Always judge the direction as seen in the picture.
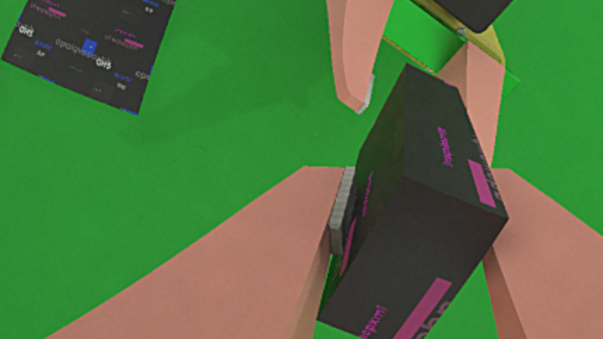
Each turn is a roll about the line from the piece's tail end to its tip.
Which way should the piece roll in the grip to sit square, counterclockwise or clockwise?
Counterclockwise
